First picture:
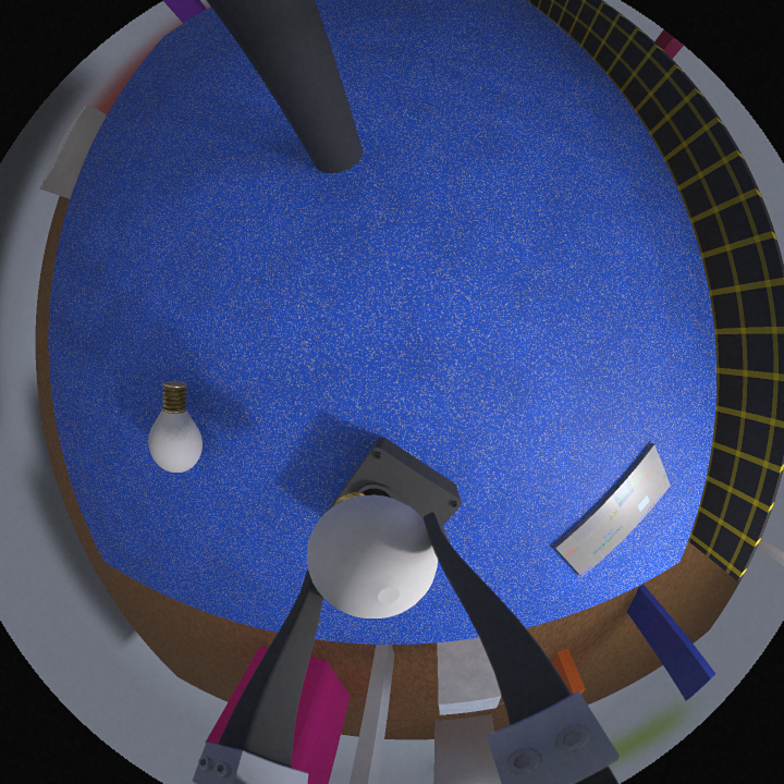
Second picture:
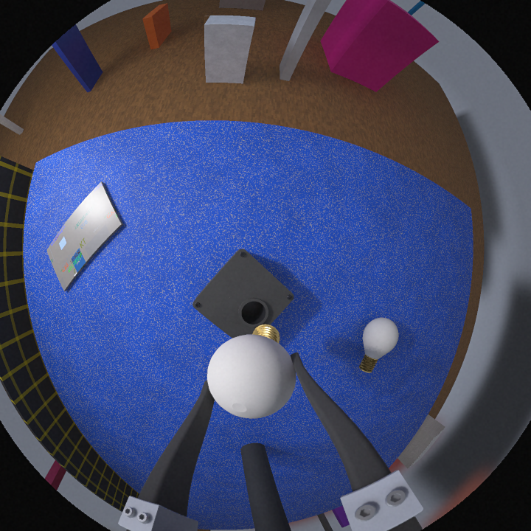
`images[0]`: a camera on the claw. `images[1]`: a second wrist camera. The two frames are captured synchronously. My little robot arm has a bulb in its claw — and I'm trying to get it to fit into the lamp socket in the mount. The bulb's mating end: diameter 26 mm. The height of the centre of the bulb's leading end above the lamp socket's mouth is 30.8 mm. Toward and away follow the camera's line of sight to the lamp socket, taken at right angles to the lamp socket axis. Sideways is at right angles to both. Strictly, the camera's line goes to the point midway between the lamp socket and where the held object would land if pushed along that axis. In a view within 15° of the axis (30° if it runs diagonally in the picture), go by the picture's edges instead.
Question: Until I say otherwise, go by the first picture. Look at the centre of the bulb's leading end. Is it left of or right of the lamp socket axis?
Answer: Left
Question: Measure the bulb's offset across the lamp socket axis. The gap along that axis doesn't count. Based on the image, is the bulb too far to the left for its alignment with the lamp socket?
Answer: Yes
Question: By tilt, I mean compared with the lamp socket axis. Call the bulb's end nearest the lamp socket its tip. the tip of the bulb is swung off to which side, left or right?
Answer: left
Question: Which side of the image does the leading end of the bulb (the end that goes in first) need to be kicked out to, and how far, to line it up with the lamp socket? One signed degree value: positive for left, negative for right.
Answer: -17.0°
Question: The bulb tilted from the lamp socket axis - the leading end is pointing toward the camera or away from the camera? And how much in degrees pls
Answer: Away, 14.0°
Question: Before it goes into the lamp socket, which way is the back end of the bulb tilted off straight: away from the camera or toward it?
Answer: The back end is tilted 14.0° toward the camera.
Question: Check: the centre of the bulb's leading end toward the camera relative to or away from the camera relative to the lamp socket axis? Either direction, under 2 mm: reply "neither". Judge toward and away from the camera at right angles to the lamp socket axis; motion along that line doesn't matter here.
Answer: Toward
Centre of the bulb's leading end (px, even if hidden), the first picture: [353, 509]
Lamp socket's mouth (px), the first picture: [375, 503]
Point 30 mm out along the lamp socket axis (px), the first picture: [368, 524]
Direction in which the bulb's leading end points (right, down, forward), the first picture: [-0.27, 0.01, 0.96]
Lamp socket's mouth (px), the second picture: [253, 313]
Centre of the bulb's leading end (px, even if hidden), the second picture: [266, 335]
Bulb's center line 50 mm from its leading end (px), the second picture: [254, 367]
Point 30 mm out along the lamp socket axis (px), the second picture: [258, 323]
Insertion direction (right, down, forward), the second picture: [-0.20, -0.07, 0.98]
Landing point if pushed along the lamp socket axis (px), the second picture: [260, 324]
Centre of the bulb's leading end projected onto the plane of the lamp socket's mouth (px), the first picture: [361, 489]
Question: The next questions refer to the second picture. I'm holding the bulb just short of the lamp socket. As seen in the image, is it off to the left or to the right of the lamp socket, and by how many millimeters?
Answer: To the right, 2 mm
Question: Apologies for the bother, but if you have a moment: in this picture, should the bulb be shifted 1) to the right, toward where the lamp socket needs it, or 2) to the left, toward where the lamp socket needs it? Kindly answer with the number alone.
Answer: 2
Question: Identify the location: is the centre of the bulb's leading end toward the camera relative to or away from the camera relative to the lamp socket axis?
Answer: Away
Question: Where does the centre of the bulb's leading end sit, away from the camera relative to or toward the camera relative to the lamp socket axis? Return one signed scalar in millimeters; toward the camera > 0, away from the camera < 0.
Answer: -15
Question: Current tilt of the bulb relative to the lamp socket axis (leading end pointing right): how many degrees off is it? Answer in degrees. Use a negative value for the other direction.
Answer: +21.4
